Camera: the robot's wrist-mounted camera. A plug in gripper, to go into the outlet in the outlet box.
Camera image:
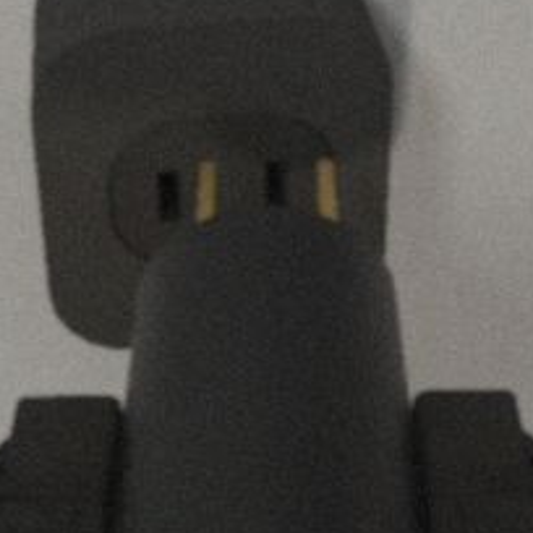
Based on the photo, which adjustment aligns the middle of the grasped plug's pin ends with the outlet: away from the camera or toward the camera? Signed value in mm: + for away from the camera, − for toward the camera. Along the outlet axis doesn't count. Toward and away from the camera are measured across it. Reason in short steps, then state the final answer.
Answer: Leading end at (267, 182), outlet at (222, 191)
Gap along the axis ≈ 9.2 mm
Pushed straight in, it lands at (255, 134)
Its miss has a component of 49.2 px toward the camera
Scale that way ≈ 6.9 px/mm
Offset = 49.2 / 6.9 = 7.1 mm
=> +7.1
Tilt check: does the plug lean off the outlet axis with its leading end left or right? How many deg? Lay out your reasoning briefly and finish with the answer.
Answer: Leading end at (267, 182)
30 mm back along its center line: (267, 390)
If it were straight, that would be at (313, 384)
The difference has a component of 46.4 px left
At about 11.17 px/mm, that's 46.4 / 11.17 = 4.2 mm
Its back end leans asin(4.2 / 30) = 8° that way, so its leading end points right
=> 8° right
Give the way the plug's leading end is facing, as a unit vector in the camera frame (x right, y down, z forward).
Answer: [-0.03, -0.47, 0.88]
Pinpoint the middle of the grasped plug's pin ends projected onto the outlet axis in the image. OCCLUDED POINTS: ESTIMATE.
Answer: (231, 241)
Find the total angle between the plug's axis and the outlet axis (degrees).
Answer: 8
